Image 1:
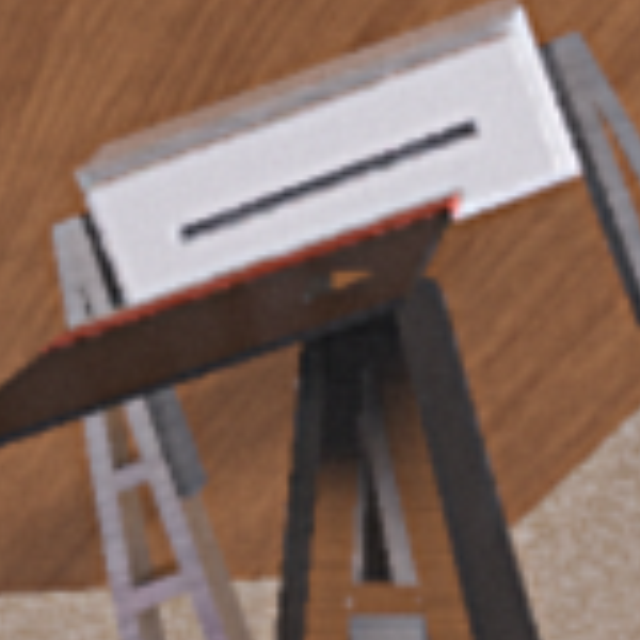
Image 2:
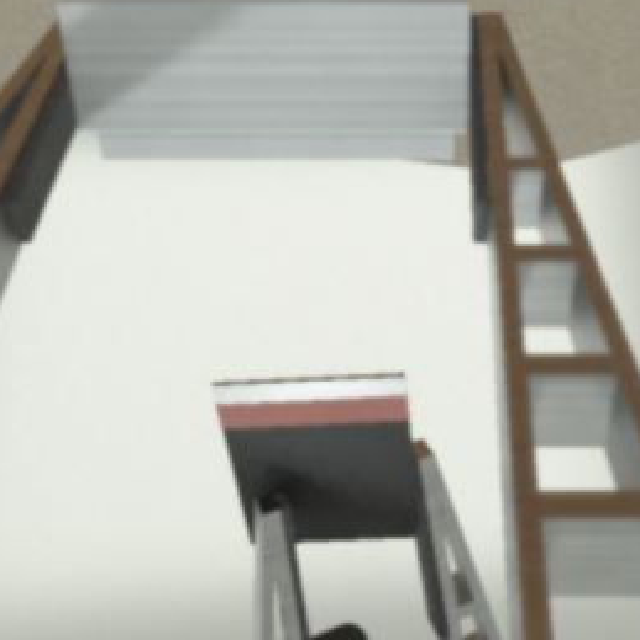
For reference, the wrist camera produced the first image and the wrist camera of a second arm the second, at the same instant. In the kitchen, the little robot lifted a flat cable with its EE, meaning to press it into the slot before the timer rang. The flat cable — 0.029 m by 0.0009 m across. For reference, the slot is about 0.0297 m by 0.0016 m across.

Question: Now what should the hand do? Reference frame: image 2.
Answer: Swing the flat cable's tail end 4 deg to the left and 3 deg toward the viewer, pivoting on its leading end. Move the flat cable 0.6 mm to the left and 2.6 mm toward the viewer. Then slide it straight in.
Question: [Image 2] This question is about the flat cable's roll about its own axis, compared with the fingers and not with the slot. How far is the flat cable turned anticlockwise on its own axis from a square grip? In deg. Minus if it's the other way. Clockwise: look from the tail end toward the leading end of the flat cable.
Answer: 20
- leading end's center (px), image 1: [270, 260]
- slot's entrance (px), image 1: [325, 181]
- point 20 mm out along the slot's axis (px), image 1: [312, 220]
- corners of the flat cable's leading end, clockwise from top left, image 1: [81, 320], [456, 187], [461, 199], [86, 332]
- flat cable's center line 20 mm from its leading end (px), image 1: [218, 313]
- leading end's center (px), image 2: [307, 379]
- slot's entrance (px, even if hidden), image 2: [285, 124]
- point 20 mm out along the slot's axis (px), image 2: [294, 244]
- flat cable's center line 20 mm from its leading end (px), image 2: [322, 461]
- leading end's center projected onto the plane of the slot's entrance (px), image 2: [289, 111]
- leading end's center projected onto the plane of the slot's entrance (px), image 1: [313, 155]
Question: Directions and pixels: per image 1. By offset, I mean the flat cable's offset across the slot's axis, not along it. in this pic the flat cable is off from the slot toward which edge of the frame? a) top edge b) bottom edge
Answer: a
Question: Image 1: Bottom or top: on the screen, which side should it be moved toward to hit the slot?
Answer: bottom
